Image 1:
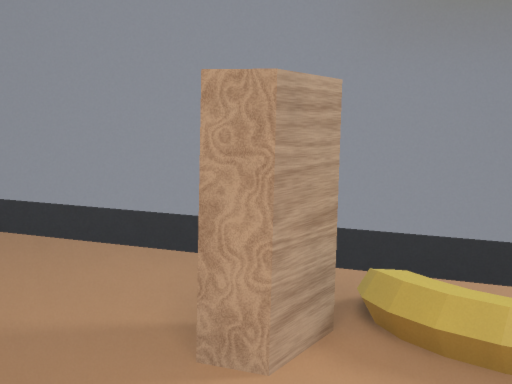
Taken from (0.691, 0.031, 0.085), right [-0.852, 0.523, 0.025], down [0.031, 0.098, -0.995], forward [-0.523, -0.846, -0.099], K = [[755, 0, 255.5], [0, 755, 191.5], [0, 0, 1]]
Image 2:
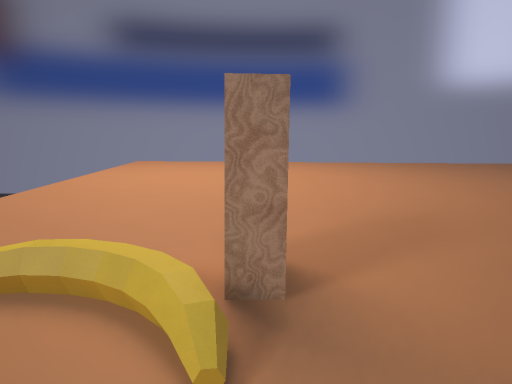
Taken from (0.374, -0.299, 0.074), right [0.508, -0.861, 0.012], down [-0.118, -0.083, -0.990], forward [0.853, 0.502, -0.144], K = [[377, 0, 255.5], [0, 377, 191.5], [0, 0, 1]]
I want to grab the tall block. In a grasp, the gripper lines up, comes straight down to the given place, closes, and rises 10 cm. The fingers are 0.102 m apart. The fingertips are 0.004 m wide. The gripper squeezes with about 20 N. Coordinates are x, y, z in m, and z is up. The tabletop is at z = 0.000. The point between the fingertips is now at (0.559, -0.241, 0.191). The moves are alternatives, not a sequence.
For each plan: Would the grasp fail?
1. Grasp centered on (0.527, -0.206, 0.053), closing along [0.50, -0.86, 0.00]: No
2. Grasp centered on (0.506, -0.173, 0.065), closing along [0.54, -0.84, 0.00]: Yes
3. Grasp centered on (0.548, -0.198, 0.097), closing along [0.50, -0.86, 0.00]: No
